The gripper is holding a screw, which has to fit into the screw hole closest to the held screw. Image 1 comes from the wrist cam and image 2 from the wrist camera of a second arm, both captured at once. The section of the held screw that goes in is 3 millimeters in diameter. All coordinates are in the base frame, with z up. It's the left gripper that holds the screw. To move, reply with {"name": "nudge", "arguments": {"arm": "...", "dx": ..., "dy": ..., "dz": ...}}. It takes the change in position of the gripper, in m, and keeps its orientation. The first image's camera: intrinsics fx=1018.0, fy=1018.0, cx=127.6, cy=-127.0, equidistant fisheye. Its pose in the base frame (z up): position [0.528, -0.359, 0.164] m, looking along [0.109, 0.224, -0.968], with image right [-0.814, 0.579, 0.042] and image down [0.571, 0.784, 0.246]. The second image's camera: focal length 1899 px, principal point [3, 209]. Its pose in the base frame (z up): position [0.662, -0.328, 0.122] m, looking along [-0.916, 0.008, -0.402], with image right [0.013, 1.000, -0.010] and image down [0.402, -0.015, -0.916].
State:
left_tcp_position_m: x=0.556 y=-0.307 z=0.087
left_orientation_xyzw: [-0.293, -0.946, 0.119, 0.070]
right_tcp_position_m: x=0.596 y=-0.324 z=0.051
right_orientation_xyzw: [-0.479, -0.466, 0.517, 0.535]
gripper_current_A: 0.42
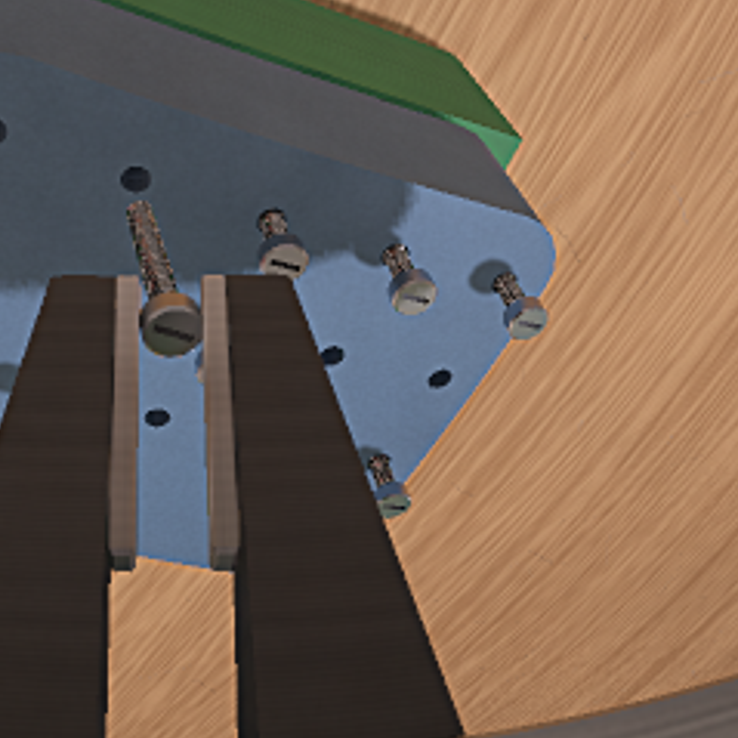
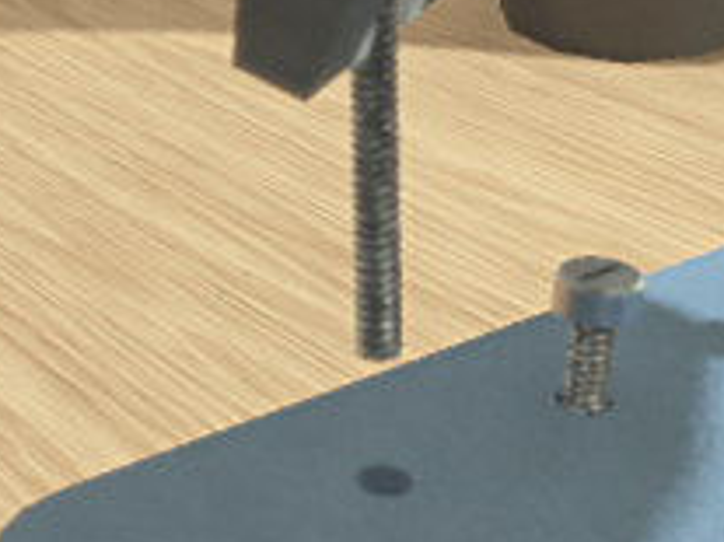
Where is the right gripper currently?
x=0.596 y=-0.324 z=0.051
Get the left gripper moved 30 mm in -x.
{"name": "nudge", "arguments": {"arm": "left", "dx": -0.030, "dy": 0.000, "dz": 0.000}}
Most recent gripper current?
0.42 A
